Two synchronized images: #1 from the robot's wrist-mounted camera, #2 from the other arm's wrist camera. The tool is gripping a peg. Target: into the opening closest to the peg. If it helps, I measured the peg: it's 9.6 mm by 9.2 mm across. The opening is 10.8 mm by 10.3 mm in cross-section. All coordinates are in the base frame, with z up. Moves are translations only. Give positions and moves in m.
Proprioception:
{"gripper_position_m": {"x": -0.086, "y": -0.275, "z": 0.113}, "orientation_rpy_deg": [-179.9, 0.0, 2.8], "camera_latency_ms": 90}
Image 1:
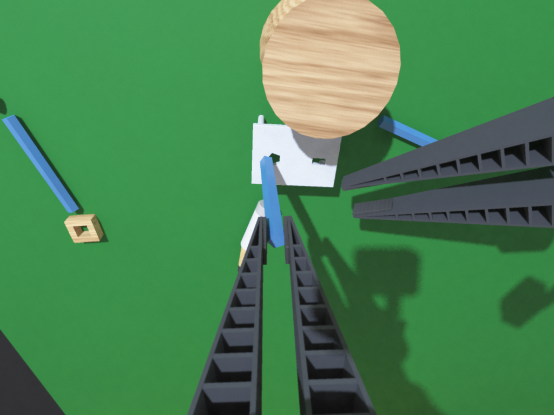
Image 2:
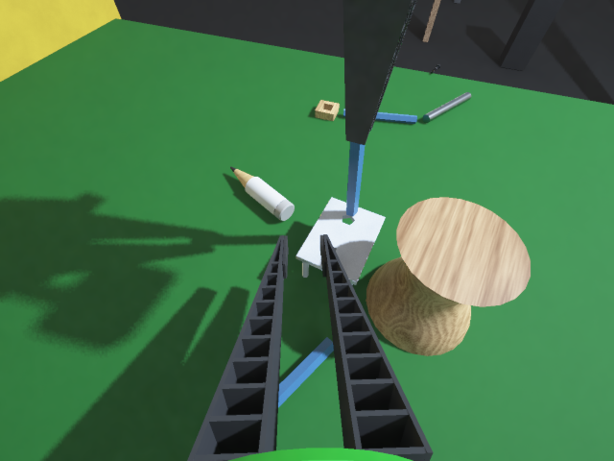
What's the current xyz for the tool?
{"x": -0.086, "y": -0.275, "z": 0.113}

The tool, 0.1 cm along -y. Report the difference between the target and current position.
{"x": 0.000, "y": -0.001, "z": 0.000}
